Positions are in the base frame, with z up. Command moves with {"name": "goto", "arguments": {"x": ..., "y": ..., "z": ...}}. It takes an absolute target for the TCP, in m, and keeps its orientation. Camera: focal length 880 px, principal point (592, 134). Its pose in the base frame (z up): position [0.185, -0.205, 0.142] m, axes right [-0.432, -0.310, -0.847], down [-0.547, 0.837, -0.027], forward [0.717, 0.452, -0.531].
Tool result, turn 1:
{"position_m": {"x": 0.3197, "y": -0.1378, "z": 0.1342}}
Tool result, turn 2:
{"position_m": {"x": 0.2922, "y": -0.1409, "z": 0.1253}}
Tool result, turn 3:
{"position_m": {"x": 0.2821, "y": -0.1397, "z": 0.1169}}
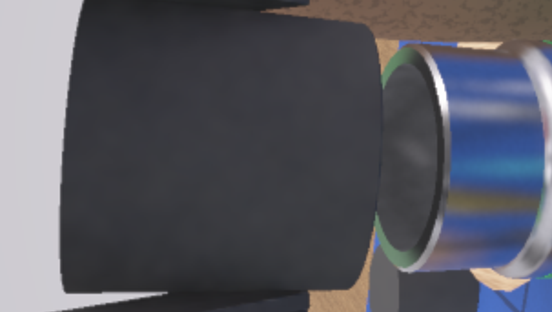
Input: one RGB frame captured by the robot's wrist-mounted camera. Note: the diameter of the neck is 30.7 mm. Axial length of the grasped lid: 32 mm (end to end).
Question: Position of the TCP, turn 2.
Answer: {"x": 0.2922, "y": -0.1409, "z": 0.1253}
